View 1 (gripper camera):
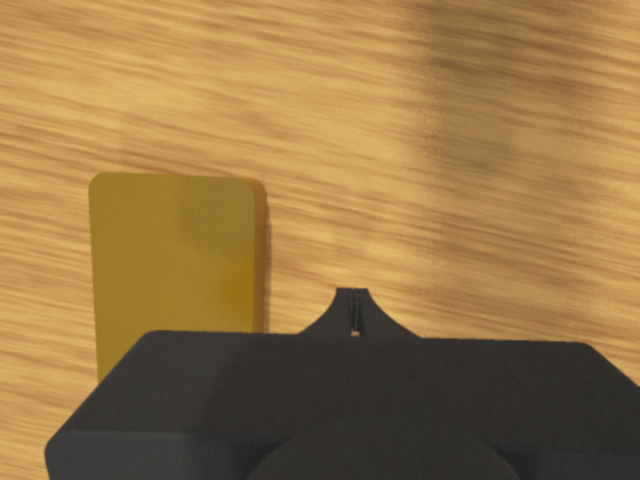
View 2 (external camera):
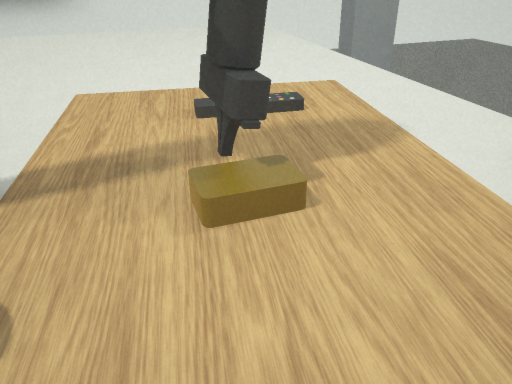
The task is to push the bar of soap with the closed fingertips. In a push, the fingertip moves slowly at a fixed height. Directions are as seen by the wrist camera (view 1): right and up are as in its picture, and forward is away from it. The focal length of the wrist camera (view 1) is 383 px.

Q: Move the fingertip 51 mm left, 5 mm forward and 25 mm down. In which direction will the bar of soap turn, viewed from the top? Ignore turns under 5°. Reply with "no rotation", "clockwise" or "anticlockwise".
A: clockwise
